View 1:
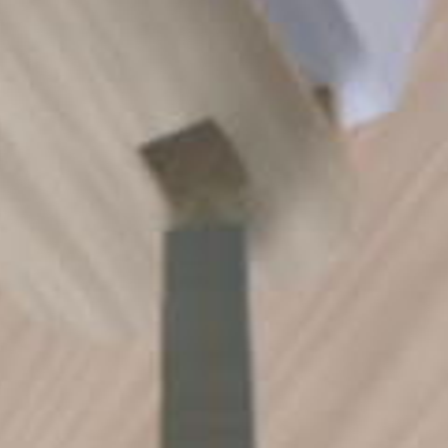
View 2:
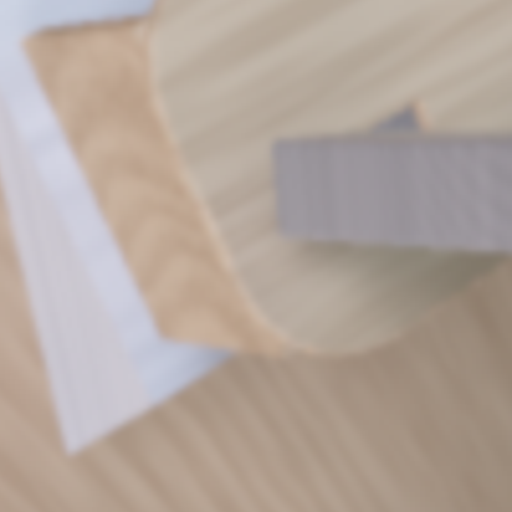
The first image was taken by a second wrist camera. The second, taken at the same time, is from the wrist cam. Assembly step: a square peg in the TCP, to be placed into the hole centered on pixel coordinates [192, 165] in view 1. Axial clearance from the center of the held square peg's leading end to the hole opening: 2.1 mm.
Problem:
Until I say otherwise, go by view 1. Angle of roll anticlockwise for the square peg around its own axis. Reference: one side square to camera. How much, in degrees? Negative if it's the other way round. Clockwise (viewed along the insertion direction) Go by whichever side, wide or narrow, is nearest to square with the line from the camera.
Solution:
4

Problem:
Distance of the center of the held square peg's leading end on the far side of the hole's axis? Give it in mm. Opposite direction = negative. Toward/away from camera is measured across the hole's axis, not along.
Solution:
10

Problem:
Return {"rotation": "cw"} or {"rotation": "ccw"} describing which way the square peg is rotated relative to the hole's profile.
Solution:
{"rotation": "cw"}

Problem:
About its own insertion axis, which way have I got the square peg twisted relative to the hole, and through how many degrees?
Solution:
Clockwise, through 22 degrees.

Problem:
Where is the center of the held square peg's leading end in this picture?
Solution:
(207, 258)

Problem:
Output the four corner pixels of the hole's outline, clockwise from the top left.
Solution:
(131, 149), (213, 117), (252, 181), (173, 211)

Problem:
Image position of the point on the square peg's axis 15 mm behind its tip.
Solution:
(209, 365)

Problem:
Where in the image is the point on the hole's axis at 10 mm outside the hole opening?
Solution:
(192, 234)

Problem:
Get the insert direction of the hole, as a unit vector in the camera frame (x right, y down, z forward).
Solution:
[0.03, -0.67, 0.74]

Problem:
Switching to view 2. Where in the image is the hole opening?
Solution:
(402, 165)

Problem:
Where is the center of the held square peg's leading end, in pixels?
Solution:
(316, 184)

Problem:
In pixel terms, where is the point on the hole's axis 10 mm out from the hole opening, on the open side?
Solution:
(468, 165)

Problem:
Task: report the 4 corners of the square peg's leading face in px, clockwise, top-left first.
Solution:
(271, 139), (353, 130), (361, 227), (279, 238)

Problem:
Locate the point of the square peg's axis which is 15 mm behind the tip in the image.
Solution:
(420, 187)

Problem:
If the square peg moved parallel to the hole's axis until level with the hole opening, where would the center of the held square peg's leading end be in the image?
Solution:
(303, 183)

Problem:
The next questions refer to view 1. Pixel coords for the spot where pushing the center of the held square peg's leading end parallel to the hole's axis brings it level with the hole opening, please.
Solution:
(207, 244)
